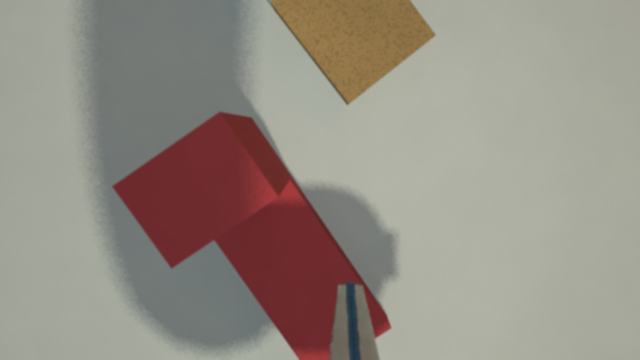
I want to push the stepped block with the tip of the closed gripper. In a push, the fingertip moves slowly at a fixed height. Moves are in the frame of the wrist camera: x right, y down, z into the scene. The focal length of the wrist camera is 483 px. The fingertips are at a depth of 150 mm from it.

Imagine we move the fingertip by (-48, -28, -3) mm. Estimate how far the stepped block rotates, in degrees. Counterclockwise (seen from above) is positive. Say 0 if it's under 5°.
0

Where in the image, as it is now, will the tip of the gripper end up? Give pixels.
(193, 206)

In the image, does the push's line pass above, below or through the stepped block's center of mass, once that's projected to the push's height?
Through it

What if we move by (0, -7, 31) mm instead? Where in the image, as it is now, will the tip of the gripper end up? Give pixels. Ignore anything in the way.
(344, 256)
